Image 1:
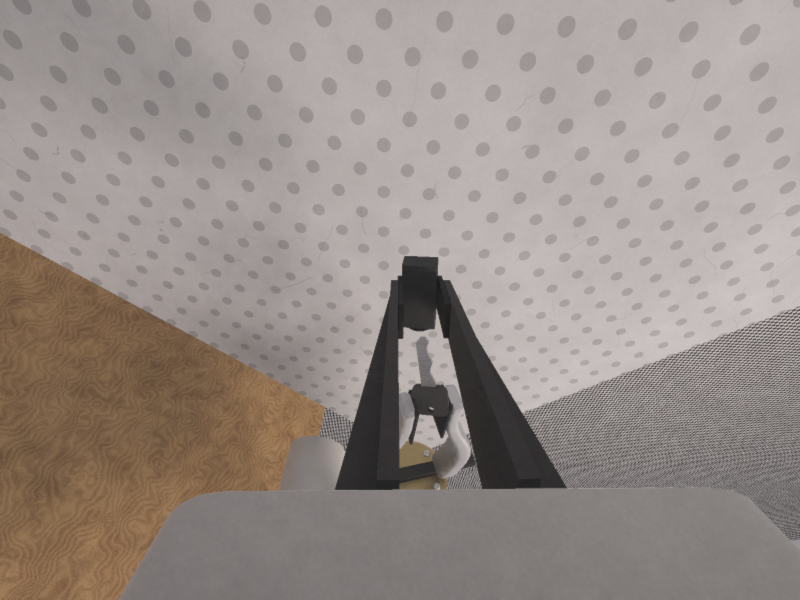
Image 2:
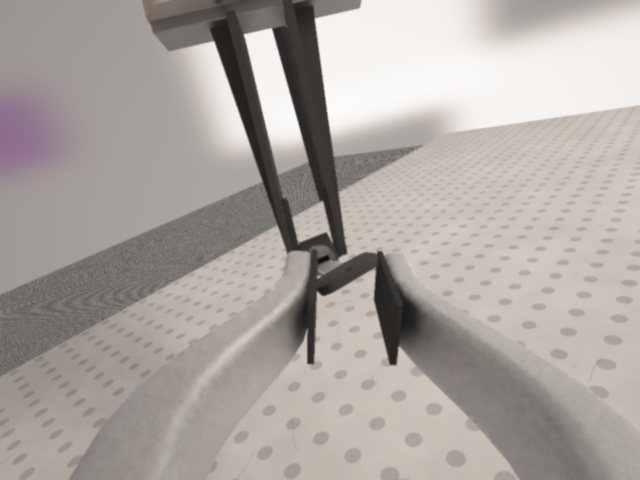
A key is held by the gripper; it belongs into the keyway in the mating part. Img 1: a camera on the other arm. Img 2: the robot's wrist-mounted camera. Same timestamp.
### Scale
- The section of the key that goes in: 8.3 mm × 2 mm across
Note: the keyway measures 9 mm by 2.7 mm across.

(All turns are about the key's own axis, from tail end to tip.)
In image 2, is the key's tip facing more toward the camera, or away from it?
Away
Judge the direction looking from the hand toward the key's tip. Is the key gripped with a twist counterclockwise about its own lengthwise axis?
Yes
